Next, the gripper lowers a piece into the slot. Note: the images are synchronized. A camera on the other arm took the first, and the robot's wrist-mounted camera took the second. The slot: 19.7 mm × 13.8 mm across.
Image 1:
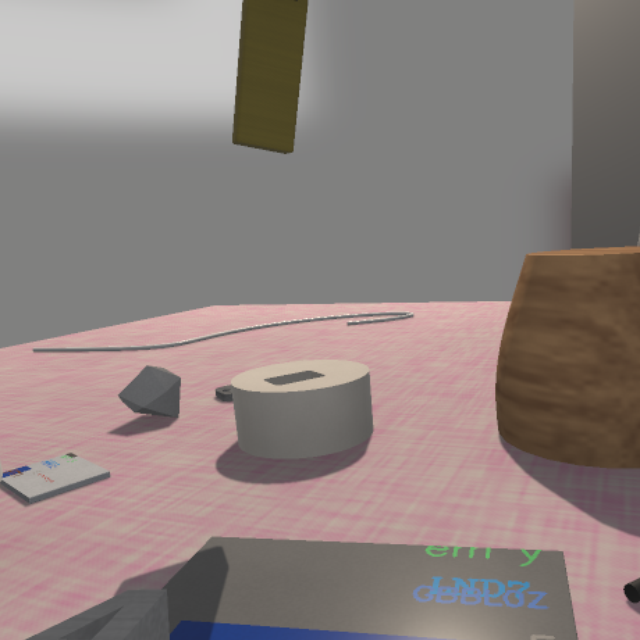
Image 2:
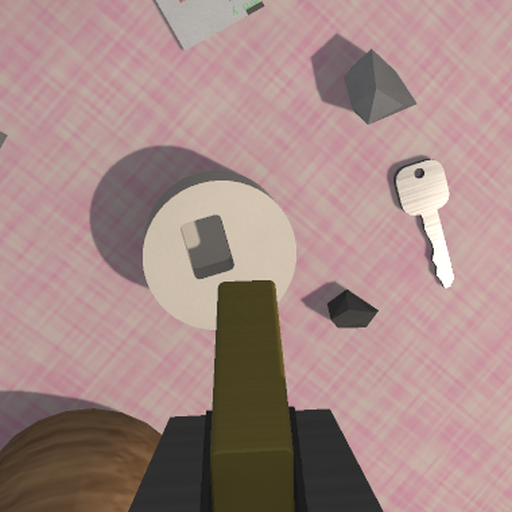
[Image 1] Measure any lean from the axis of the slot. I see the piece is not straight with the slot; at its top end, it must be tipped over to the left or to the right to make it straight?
It must be tipped to the left.

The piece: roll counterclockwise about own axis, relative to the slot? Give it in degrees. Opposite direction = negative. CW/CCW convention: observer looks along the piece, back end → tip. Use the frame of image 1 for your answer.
-13.2

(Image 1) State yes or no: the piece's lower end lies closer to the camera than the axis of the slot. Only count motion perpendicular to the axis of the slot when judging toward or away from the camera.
no

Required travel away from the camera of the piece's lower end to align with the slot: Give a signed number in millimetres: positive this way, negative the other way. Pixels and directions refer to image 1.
-4.1

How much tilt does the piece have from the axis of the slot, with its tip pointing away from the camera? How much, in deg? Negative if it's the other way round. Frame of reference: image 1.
3.7
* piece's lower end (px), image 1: (262, 148)
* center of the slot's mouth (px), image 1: (294, 377)
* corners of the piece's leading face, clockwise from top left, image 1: (231, 143), (236, 141), (294, 152), (286, 154)
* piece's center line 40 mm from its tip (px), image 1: (273, 18)
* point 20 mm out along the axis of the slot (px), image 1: (288, 323)
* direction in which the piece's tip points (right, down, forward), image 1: [-0.15, 0.96, 0.25]
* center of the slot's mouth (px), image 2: (207, 247)
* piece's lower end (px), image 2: (247, 317)
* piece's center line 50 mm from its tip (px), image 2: (252, 463)
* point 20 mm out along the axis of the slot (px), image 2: (211, 262)
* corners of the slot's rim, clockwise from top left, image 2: (179, 225), (219, 213), (235, 268), (195, 280)
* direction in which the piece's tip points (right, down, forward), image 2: [-0.08, -0.34, 0.94]
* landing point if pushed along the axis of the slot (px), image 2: (221, 240)
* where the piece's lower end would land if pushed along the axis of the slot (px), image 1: (286, 376)

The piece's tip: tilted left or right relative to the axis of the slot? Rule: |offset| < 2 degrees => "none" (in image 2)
right

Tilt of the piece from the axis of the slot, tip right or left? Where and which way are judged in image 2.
right

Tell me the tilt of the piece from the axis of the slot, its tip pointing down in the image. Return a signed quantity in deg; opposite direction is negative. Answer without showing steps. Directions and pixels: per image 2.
-10.6
